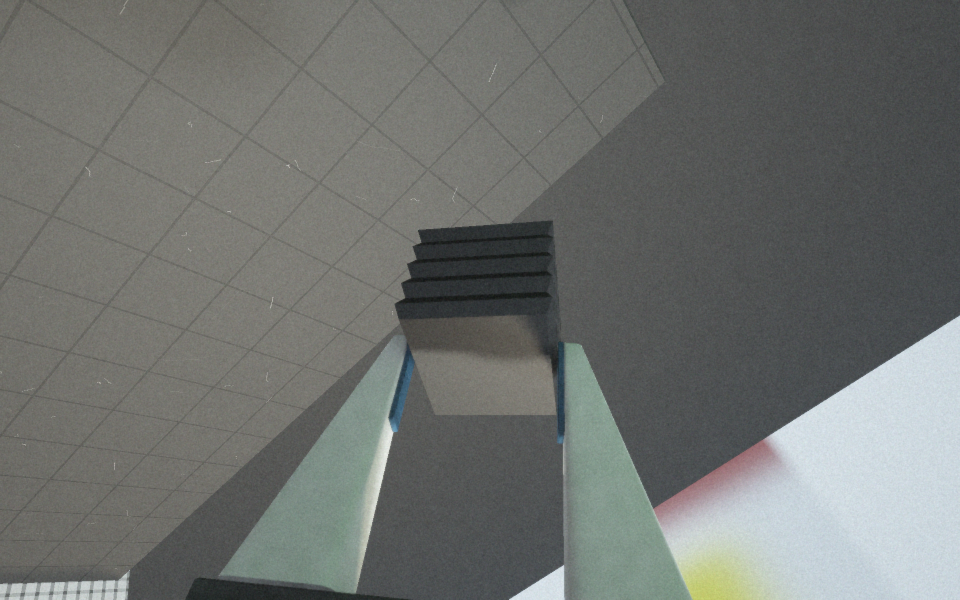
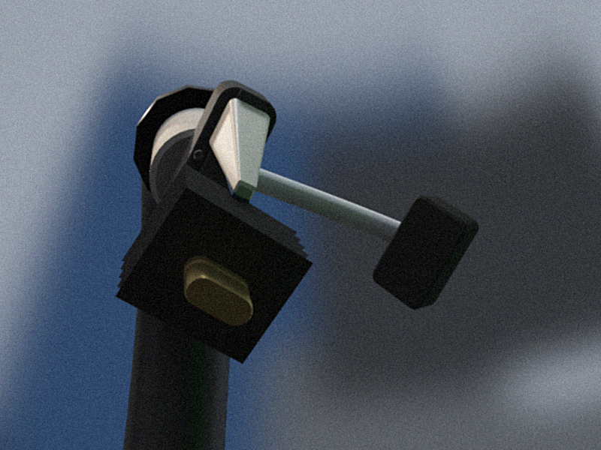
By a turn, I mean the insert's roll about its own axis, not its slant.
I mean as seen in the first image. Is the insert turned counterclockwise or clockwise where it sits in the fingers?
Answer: Counterclockwise
